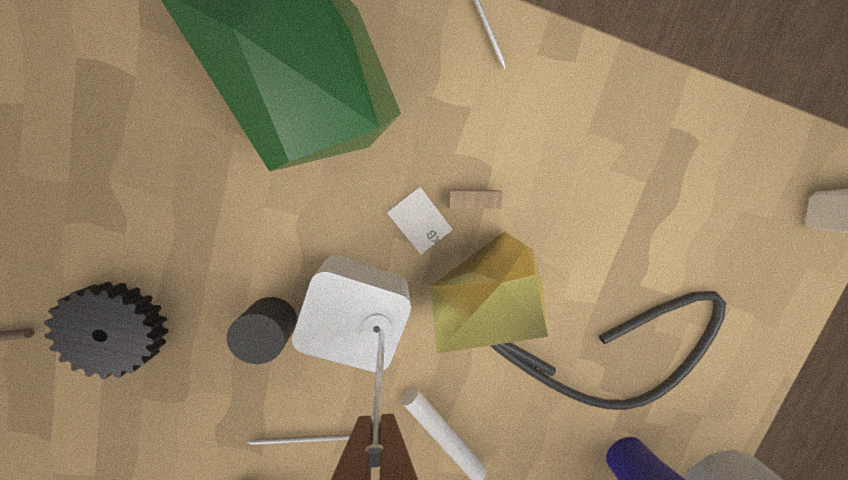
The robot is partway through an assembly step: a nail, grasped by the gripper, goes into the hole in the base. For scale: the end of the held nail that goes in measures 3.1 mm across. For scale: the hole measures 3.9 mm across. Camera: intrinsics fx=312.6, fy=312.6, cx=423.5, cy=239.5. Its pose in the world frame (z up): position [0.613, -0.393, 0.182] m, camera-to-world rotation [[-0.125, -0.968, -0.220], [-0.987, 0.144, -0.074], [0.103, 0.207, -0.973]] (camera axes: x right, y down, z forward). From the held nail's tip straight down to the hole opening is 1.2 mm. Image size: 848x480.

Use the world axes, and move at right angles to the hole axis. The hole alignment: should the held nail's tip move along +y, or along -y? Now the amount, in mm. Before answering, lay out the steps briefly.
Move right ≈ -2.7 mm, along [-0.22, -0.98, 0.00]
Move farther from the camera ≈ 1.0 mm, along [-0.98, 0.22, 0.00]
y: -2.7 × -0.98 + 1.0 × 0.22 = 2.9 mm
=> 2.9 mm +y
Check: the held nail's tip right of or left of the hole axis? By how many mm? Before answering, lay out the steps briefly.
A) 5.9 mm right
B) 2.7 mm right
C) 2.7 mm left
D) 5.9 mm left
Tip at (382, 328), hole at (376, 329)
Gap along the axis ≈ 1.2 mm
Pushed straight in, it lands at (382, 327)
Its miss has a component of 5.4 px right
Scale that way ≈ 1.98 px/mm
Offset = 5.4 / 1.98 = 2.7 mm
=> B
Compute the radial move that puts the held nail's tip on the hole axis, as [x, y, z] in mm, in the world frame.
[-0.4, 2.9, 0.0]
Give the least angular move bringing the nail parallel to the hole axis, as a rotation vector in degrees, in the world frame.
[0, 0, 0]
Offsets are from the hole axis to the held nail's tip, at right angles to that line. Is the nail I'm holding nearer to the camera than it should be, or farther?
It's nearer than it should be.
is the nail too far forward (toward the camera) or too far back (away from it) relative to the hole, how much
too far forward, 1.0 mm
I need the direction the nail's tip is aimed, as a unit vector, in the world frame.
[0.00, 0.00, -1.00]
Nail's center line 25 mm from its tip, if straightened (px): (380, 357)
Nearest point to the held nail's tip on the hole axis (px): (376, 330)
